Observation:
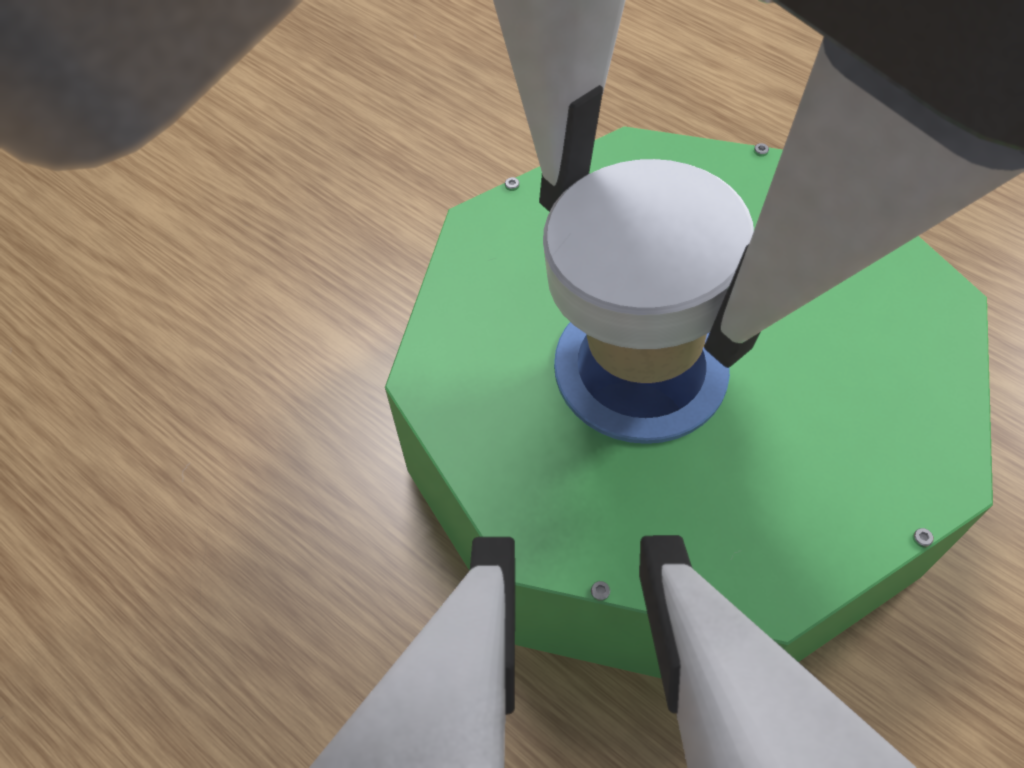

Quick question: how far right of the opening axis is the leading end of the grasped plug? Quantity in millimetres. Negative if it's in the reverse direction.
-0.1

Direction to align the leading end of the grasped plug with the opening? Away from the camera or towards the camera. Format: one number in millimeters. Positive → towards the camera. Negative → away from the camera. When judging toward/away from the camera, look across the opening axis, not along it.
+0.4

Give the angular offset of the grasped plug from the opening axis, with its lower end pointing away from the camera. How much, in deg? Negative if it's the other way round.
-1

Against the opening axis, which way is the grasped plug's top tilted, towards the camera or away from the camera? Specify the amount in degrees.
Away, 1°

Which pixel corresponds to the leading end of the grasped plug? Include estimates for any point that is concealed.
(646, 334)

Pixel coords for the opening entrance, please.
(641, 362)

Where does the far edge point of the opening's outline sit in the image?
(650, 311)

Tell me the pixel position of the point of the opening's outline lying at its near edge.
(632, 417)

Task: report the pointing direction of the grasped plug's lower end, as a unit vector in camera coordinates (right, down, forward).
[0.11, 0.56, 0.82]

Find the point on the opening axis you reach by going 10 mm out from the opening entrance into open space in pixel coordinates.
(645, 339)

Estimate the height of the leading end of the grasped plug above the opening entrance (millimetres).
11.3 mm

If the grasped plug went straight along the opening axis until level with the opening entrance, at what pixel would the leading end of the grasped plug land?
(641, 360)
